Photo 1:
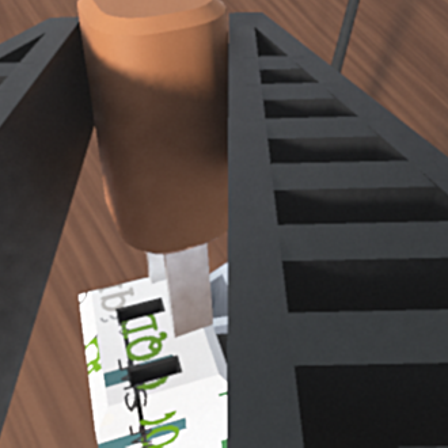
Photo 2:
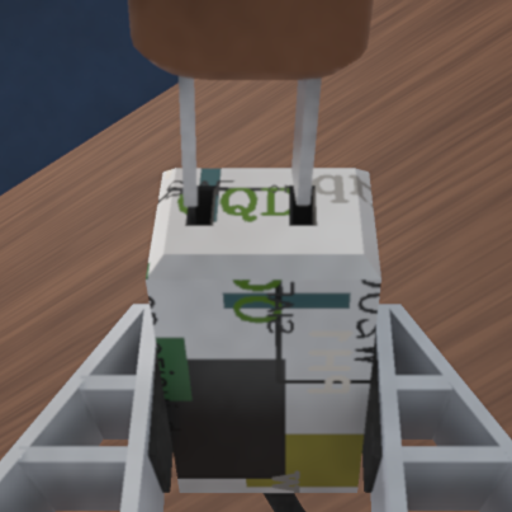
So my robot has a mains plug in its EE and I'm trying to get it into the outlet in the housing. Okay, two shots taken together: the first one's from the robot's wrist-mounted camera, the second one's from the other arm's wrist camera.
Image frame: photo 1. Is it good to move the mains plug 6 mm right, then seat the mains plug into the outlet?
Not yet. That move goes the wrong way. Tilt the mains plug's tail end 2.9° closer to the camera, pivoting on its leading end. Twist it 5.1° clockwise, as seen from its tail end. Shift the mains plug 6 mm left. Then guide it straight in.
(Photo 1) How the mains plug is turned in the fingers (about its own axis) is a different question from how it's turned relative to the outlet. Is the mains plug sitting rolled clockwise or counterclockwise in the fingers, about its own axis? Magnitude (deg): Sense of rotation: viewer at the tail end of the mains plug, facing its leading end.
counterclockwise, 22.3°
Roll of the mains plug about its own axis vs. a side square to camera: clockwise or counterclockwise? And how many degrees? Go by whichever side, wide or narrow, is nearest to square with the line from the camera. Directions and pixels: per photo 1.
counterclockwise, 13.9°
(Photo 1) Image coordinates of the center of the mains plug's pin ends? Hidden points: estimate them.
[180, 302]
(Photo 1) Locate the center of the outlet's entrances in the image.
[147, 338]
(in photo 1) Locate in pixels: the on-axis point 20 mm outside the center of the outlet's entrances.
[136, 243]
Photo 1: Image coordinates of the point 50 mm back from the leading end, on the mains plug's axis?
[149, 11]
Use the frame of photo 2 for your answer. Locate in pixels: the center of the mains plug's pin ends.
[245, 191]
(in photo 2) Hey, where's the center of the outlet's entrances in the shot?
[252, 205]
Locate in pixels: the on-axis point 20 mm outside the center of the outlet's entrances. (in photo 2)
[247, 56]
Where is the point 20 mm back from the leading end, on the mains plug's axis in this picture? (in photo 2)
[249, 23]
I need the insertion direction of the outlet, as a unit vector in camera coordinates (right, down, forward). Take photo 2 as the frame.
[0.00, 0.69, 0.73]
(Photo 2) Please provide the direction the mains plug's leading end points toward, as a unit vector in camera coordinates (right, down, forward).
[-0.05, 0.69, 0.72]
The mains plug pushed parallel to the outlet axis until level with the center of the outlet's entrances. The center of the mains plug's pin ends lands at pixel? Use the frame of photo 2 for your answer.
[247, 235]
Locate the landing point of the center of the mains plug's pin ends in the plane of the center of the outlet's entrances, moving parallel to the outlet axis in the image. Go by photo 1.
[182, 331]
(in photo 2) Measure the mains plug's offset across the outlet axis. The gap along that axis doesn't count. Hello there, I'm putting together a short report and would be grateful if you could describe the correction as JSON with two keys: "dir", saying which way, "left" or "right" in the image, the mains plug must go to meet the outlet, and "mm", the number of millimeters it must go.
{"dir": "right", "mm": 1}
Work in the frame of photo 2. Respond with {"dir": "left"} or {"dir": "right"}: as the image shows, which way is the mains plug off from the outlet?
{"dir": "left"}
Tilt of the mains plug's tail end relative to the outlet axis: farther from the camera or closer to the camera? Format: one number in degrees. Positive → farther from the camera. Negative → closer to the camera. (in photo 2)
+0.5
